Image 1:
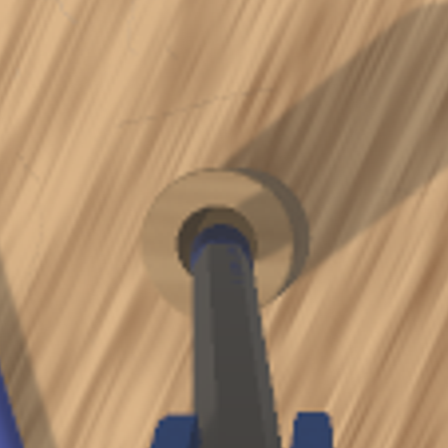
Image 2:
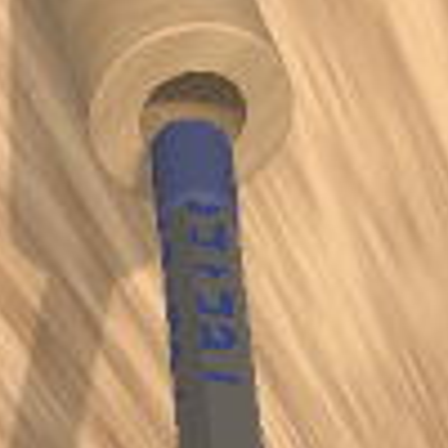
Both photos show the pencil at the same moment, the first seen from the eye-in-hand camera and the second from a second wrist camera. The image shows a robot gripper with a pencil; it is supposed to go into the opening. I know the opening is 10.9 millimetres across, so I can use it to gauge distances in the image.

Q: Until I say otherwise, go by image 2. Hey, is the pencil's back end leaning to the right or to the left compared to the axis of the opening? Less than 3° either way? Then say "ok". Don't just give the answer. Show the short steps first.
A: Leading end at (190, 145)
30 mm back along its center line: (212, 362)
If it were straight, that would be at (274, 359)
The difference has a component of 58.3 px to the left
At about 10.92 px/mm, that's 58.3 / 10.92 = 5.3 mm
Its back end leans asin(5.3 / 30) = 10° that way, so its leading end points to the right
Answer: Left
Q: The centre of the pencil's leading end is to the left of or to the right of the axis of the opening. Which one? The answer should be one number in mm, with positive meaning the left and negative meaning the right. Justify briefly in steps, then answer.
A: Leading end at (190, 145), opening at (193, 119)
Gap along the axis ≈ 3.6 mm
Pushed straight in, it lands at (181, 122)
Its miss has a component of 11.9 px to the left
Scale that way ≈ 10.14 px/mm
Offset = 11.9 / 10.14 = 1.2 mm
Answer: 1.2
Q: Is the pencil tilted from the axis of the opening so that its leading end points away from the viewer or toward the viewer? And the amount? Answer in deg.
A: Away, 4°
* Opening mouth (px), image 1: (216, 246)
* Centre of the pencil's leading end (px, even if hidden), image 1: (221, 252)
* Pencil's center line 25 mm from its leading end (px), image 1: (224, 291)
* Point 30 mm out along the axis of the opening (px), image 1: (189, 255)
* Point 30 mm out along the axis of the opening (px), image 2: (276, 328)
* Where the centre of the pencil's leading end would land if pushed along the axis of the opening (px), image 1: (223, 251)
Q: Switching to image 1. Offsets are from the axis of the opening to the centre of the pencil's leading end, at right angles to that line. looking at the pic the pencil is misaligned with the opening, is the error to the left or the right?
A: to the right
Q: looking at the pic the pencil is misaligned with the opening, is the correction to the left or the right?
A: to the left
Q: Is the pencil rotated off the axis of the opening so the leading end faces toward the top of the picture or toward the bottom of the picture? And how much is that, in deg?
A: Up, 8°
